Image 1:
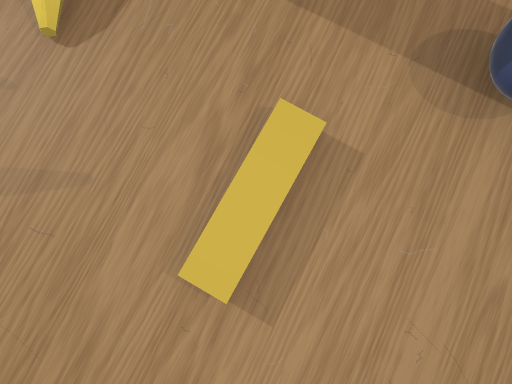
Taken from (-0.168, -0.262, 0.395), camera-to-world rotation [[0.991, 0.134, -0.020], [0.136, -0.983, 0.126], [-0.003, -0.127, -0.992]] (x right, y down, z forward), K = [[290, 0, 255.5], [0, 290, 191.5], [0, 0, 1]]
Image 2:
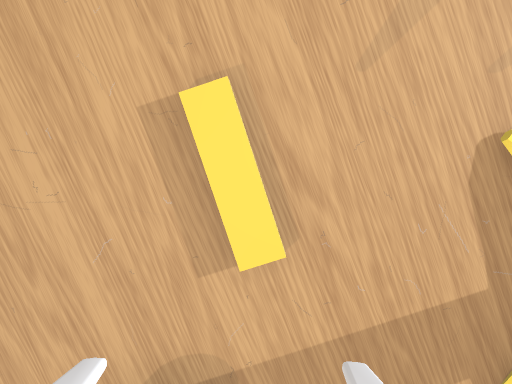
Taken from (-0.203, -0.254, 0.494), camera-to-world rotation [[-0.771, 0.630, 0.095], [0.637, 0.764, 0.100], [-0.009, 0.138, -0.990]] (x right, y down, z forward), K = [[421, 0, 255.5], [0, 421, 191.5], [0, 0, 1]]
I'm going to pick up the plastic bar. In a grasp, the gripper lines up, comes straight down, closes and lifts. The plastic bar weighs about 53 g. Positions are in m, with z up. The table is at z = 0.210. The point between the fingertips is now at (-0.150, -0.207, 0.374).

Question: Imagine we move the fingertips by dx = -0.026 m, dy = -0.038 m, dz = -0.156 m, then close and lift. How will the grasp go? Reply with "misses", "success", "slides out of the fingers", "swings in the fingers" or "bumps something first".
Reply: success

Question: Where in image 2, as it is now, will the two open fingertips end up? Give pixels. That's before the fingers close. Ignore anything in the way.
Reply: (182, 171) and (291, 172)
